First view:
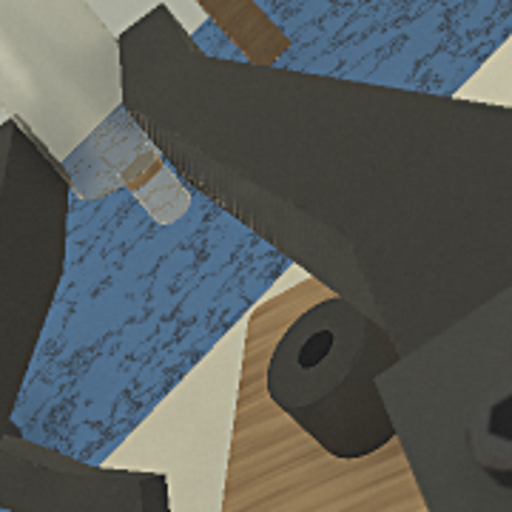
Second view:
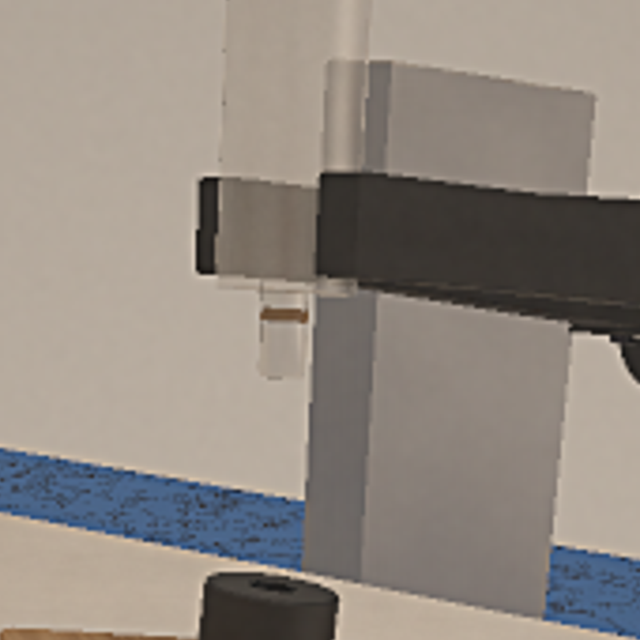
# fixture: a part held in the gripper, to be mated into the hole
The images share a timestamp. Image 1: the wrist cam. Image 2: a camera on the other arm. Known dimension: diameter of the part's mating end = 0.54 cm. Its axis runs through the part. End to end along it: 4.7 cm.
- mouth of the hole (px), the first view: [315, 348]
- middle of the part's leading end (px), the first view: [175, 211]
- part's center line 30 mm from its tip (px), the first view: [23, 30]
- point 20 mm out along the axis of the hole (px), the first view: [208, 245]
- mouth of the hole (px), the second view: [272, 586]
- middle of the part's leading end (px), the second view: [281, 377]
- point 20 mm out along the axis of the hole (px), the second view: [294, 420]
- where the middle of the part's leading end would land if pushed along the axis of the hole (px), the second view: [254, 587]
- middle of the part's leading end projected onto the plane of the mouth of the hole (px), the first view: [306, 336]

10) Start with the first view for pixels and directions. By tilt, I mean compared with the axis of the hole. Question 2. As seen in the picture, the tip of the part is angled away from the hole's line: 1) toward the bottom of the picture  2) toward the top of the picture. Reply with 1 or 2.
1

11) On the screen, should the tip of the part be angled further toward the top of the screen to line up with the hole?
Yes

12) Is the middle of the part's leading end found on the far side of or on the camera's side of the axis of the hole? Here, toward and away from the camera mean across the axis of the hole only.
far side

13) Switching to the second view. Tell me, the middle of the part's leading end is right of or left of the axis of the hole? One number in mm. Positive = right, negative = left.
-2.1

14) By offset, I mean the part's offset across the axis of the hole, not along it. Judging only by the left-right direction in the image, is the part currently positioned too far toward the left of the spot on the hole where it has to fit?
Yes
